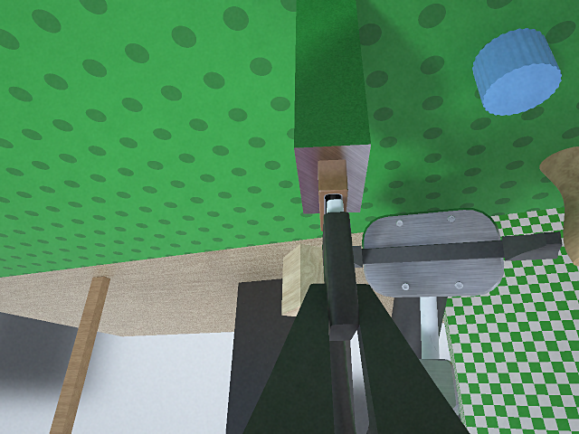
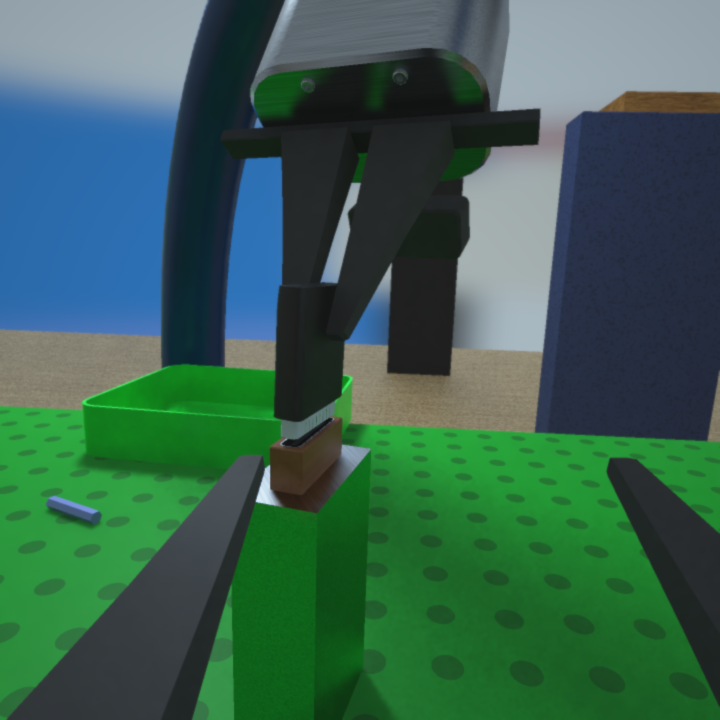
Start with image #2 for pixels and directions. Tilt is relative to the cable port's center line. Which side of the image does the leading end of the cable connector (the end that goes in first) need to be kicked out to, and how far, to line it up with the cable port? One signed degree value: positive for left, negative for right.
-2°
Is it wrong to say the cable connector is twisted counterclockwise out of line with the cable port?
Yes
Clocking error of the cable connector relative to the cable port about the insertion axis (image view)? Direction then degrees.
CW 2 deg
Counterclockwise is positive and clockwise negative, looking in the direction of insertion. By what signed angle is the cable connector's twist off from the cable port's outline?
-2°
